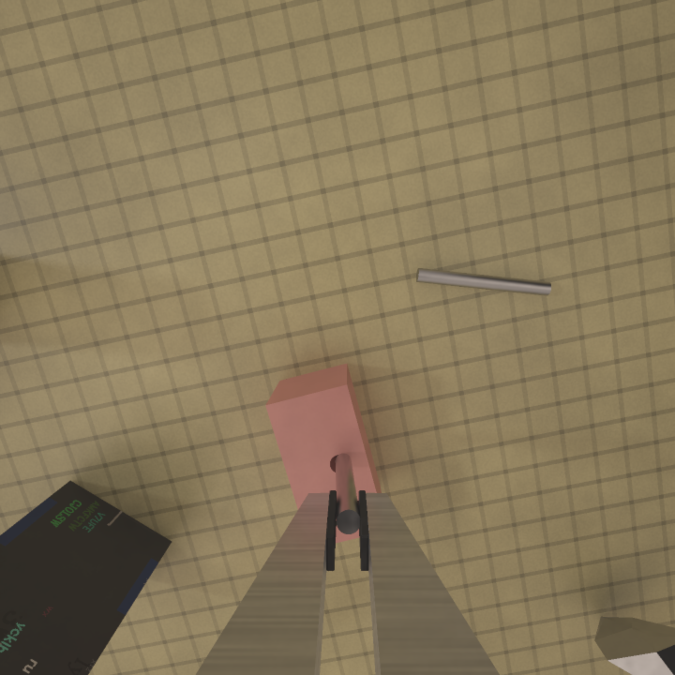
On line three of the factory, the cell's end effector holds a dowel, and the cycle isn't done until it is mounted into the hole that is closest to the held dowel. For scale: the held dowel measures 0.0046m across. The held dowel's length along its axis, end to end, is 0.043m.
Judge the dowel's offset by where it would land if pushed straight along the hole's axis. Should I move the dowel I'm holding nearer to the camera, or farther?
I should move it farther.
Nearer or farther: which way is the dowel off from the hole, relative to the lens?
Nearer
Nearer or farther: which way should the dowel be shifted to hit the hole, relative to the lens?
Farther
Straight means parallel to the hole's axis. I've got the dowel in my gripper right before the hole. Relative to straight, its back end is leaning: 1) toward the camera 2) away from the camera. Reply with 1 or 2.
1
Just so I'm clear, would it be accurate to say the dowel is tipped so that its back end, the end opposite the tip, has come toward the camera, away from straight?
Yes
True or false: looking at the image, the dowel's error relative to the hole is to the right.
True
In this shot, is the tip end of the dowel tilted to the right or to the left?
It's tilted to the left.
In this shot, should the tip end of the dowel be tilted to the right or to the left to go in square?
It should be tilted to the right.
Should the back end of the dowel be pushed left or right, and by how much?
Left, 2°
